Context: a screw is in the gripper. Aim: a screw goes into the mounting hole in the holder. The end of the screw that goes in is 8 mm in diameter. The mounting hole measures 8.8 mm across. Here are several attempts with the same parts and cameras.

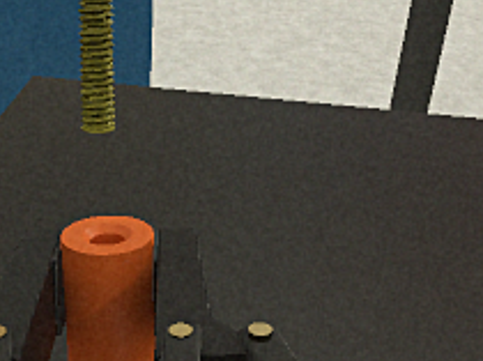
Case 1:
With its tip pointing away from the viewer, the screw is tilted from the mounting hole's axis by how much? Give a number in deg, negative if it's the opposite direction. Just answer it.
-1.8
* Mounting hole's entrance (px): (107, 234)
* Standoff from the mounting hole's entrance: 28.1 mm

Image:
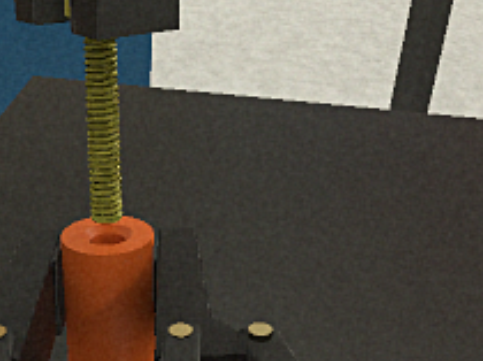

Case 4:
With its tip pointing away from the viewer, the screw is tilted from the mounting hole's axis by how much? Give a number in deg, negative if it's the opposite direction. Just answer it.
0.0
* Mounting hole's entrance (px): (107, 234)
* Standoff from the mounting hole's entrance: 4.3 mm

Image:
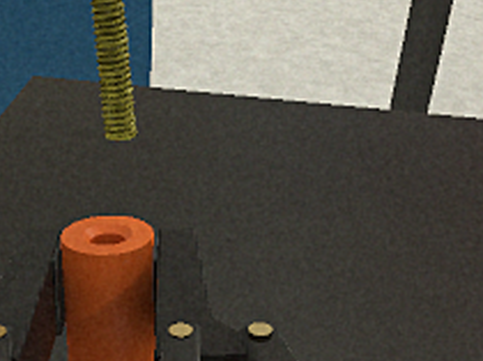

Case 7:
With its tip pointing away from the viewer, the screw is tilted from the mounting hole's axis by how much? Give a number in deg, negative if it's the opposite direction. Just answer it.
2.2
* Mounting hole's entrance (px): (107, 234)
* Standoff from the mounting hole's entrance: 24.6 mm

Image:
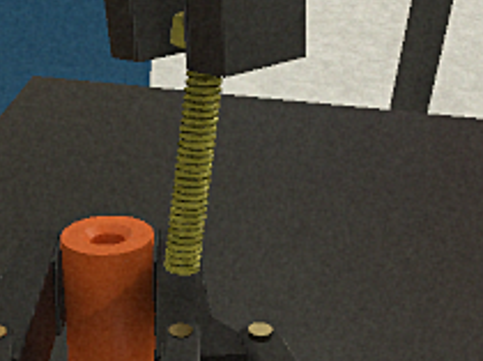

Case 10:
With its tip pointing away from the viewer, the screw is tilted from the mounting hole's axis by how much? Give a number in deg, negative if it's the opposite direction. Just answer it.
0.7
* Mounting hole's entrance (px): (107, 234)
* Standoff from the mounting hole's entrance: 0.9 mm

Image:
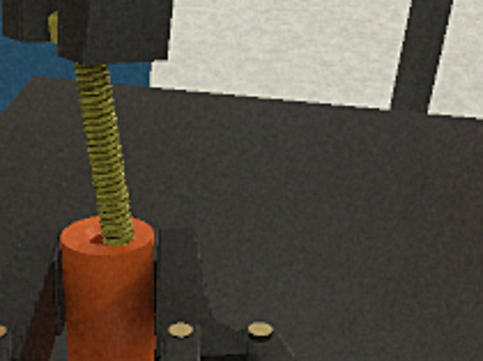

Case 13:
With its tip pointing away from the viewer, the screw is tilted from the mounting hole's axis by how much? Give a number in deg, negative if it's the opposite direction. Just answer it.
0.5
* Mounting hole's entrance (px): (107, 234)
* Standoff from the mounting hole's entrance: 0.6 mm

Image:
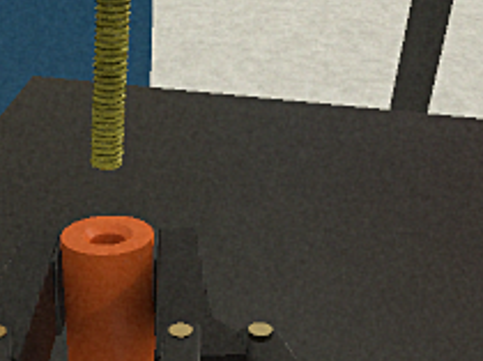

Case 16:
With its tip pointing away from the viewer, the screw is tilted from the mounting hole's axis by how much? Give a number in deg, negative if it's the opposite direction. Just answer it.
8.8
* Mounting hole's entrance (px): (107, 234)
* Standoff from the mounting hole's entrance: 17.3 mm

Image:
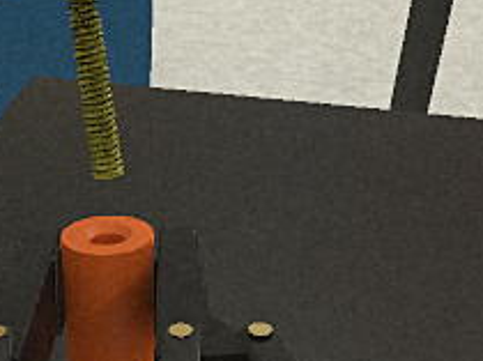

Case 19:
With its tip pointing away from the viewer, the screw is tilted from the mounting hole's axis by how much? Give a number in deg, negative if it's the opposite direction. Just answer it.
-2.9
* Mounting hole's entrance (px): (107, 234)
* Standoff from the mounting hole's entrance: 13.7 mm

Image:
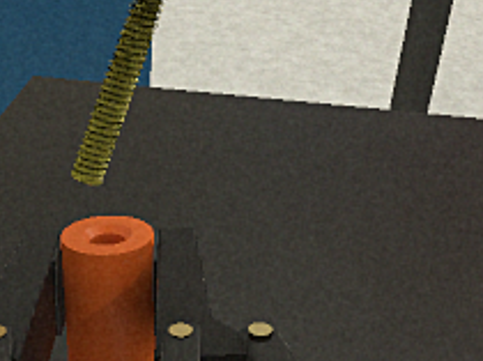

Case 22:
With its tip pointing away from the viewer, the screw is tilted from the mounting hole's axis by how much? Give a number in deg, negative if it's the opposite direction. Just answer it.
-1.3
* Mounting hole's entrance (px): (107, 234)
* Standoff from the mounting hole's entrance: 15.9 mm
